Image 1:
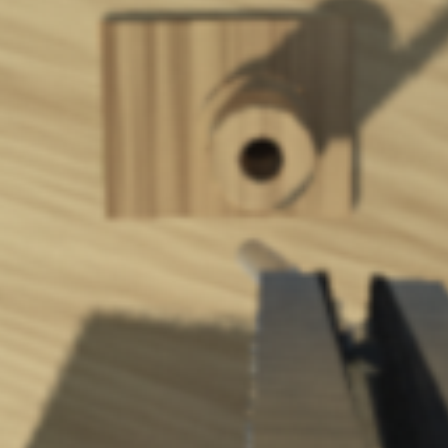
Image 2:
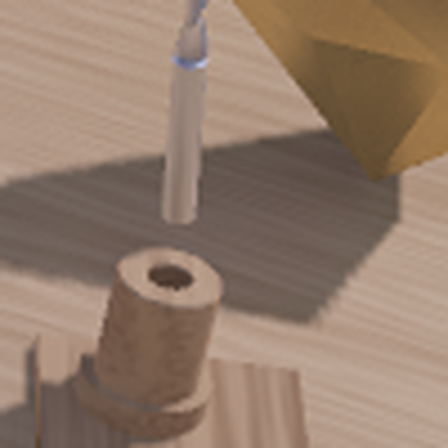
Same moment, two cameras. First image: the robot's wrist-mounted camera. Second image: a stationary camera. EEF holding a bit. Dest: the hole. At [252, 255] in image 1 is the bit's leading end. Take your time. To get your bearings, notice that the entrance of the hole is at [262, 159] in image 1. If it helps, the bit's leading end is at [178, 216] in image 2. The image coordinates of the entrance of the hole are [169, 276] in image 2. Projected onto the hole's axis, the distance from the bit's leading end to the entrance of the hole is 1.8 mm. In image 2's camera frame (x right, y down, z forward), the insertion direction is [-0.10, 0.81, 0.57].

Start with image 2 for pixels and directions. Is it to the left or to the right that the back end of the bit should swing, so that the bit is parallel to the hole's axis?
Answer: right

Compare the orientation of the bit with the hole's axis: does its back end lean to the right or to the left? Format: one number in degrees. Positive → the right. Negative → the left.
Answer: -7

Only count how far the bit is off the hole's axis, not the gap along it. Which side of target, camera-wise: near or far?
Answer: Far.

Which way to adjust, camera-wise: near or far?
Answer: Near.

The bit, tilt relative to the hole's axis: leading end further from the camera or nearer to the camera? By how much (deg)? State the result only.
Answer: 8° further

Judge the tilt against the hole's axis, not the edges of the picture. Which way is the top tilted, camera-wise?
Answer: Toward the camera.
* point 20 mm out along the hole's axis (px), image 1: [267, 190]
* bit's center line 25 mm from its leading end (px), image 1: [288, 285]
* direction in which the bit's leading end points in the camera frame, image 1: [-0.10, -0.18, 0.98]
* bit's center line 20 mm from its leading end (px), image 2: [186, 105]
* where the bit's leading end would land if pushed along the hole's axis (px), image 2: [175, 227]
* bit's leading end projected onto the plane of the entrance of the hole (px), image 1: [252, 252]

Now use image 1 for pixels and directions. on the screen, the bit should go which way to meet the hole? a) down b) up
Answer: b

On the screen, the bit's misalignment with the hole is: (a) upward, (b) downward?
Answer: (b) downward
